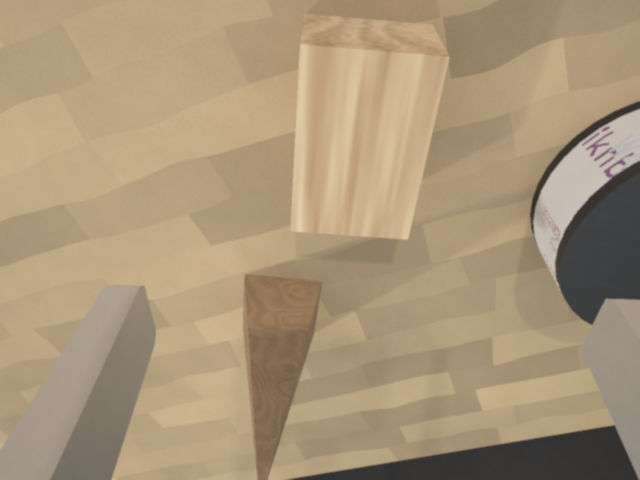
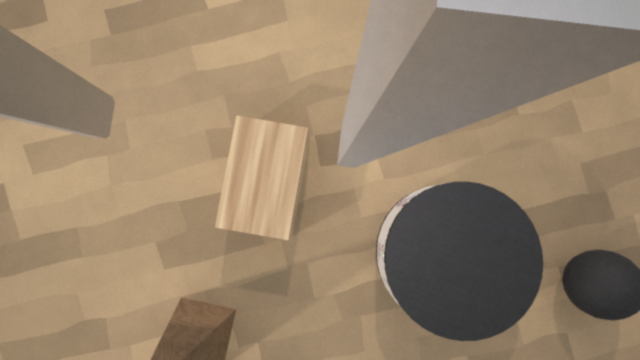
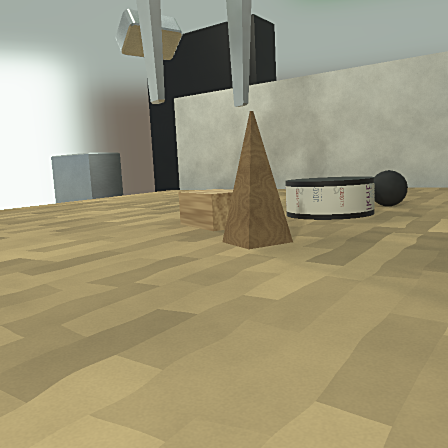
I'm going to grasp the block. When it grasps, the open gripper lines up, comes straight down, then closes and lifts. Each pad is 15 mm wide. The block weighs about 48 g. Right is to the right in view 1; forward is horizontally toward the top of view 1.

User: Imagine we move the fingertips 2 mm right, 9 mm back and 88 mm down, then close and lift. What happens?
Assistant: It's held firmly, and lifts cleanly.

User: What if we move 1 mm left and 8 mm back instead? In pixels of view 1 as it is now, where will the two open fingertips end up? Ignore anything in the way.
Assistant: (152, 337) and (574, 349)

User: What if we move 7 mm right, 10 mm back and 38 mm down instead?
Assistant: (226, 228) and (549, 237)

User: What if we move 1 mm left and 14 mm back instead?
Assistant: (160, 358) and (566, 370)

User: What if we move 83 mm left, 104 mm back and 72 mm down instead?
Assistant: (50, 359) and (244, 364)

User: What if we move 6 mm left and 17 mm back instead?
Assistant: (135, 367) and (534, 379)

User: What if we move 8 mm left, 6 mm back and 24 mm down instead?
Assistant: (150, 248) and (508, 258)
